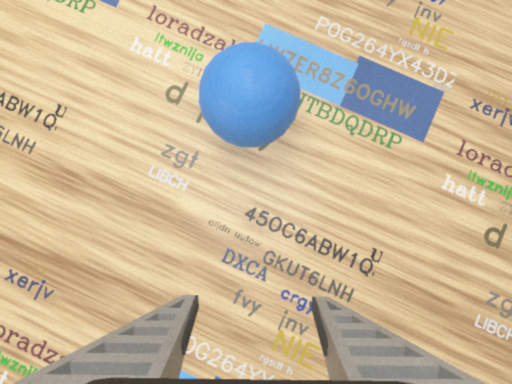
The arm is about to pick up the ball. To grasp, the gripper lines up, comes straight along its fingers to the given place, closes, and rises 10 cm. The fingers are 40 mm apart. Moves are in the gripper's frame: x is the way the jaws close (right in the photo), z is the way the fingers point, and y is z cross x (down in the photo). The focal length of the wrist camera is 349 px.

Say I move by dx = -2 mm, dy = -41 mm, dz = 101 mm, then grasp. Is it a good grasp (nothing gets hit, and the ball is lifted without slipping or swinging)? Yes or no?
No

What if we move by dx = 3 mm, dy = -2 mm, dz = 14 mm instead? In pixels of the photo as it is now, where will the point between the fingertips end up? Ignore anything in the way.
(262, 278)

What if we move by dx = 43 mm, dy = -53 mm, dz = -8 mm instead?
(403, 159)

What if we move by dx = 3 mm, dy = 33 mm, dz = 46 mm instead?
(260, 310)

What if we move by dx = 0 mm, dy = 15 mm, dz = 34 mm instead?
(255, 290)
